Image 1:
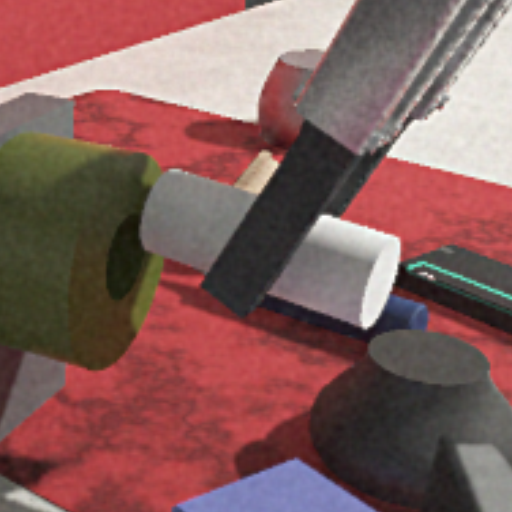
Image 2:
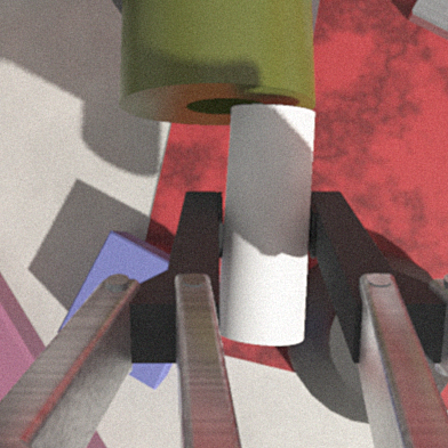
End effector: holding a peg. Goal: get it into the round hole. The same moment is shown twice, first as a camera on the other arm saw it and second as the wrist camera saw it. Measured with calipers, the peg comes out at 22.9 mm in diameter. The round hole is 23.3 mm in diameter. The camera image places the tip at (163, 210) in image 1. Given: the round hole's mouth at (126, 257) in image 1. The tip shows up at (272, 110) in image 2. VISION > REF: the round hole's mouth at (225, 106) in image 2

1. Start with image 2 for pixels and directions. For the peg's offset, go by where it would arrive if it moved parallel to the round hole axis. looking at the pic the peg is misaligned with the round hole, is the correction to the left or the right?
to the left
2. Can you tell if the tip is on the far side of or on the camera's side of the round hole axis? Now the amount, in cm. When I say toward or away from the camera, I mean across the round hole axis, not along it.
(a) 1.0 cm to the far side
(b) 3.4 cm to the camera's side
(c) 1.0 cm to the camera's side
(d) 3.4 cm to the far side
c
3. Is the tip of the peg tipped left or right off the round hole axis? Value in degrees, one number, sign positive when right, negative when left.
4
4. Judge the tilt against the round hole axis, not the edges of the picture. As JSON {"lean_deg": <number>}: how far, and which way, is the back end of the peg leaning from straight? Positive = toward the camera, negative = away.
{"lean_deg": -4}
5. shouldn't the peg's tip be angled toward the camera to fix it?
no
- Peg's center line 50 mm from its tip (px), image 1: (341, 269)
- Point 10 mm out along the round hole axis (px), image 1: (161, 265)
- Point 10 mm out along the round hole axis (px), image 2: (225, 140)
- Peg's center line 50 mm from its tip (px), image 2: (261, 295)
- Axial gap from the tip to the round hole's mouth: 0.3 cm
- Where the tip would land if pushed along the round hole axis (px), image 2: (272, 98)
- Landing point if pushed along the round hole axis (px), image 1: (151, 207)
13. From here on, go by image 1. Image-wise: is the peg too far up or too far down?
Too far up
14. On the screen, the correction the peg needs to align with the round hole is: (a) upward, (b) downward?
(b) downward
